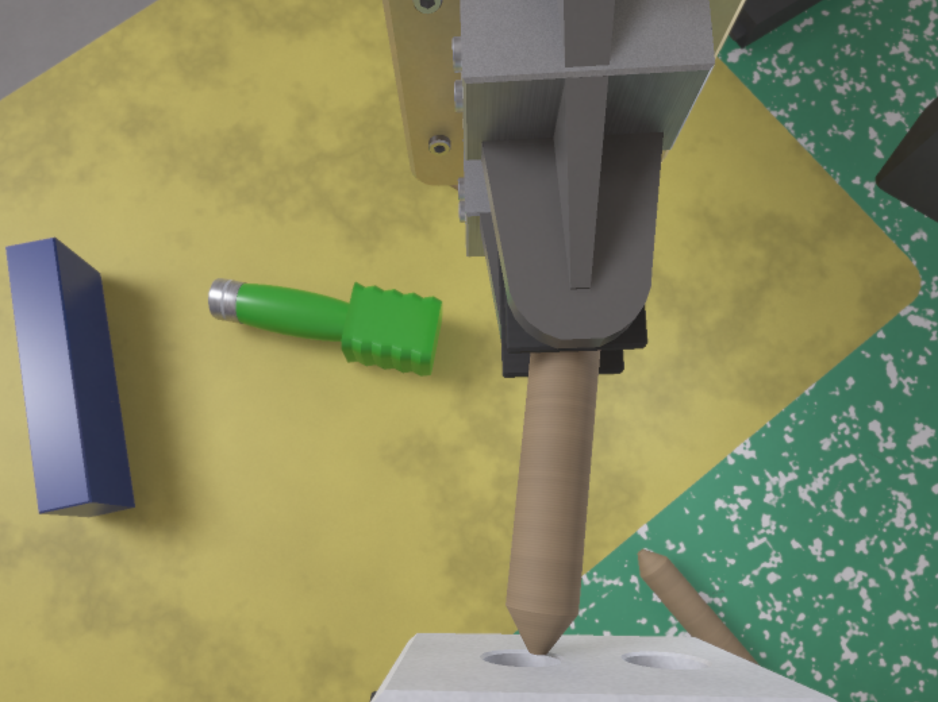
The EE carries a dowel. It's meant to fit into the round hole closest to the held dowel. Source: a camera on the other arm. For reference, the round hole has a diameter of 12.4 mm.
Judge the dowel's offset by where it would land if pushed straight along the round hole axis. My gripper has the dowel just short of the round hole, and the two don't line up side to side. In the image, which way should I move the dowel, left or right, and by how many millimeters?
Left, 2.5 mm
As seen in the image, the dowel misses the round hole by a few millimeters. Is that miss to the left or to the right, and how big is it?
To the right, 2.5 mm
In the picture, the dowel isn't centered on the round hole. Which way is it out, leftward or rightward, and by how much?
Rightward, 2.5 mm
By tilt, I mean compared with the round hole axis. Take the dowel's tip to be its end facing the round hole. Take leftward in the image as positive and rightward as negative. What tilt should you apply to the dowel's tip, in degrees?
-6°
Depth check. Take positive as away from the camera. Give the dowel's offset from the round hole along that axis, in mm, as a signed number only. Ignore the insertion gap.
+2.0
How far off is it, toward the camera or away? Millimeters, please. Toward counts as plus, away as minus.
-2.0 mm
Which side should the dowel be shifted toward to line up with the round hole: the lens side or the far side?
the lens side
